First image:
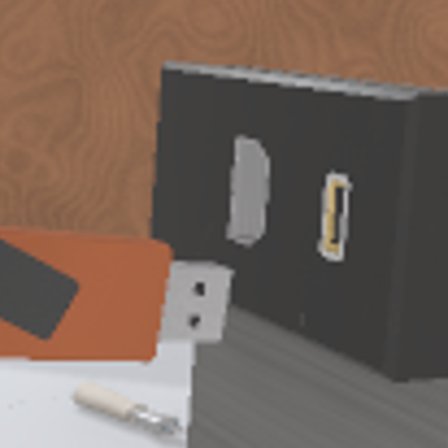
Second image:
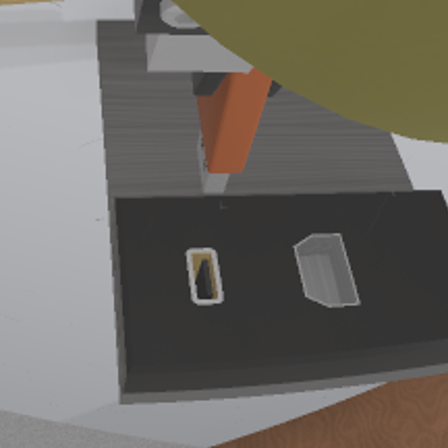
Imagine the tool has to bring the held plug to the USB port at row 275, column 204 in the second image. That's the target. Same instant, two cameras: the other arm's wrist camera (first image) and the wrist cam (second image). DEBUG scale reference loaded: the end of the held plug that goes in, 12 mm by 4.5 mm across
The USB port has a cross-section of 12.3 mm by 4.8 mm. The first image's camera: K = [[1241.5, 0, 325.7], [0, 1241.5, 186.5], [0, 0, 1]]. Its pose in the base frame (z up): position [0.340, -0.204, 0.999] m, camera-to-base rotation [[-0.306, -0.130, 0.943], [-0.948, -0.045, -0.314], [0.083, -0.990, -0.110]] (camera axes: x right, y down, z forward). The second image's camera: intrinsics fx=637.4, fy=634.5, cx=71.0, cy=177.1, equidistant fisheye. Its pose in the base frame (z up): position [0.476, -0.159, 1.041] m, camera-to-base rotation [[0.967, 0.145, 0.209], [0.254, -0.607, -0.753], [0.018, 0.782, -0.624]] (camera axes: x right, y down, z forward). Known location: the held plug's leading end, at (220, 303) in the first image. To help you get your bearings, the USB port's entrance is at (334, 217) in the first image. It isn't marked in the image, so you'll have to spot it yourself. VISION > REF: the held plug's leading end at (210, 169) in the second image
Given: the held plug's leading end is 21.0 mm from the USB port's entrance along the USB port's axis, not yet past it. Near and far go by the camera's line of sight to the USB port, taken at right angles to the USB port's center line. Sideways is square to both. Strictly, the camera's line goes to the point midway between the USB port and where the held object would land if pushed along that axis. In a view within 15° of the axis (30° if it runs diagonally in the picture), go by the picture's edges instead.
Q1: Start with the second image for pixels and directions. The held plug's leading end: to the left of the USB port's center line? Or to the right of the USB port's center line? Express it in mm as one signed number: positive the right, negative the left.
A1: -6
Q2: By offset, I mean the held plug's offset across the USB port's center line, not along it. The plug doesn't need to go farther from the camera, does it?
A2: No, it doesn't.
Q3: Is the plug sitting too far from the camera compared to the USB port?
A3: Yes
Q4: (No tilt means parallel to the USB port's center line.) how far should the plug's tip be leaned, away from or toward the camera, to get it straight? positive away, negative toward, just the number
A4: -6°
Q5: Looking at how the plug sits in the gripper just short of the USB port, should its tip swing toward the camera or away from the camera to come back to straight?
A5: Its tip should swing 6° toward the camera.
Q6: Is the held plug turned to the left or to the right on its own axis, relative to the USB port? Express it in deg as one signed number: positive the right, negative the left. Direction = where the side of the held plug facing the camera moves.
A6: -1
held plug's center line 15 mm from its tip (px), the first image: (137, 299)
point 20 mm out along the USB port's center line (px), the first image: (231, 217)
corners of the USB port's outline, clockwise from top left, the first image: (330, 179), (345, 183), (339, 255), (324, 250)
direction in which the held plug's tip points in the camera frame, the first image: [0.81, 0.10, 0.58]
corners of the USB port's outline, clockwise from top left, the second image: (190, 253), (211, 252), (218, 298), (197, 299)
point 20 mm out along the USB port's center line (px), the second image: (221, 226)
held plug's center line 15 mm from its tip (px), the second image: (221, 126)
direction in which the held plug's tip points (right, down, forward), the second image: [0.03, 0.55, 0.84]
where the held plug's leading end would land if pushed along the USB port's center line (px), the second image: (195, 224)
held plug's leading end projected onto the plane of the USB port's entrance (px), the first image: (328, 298)
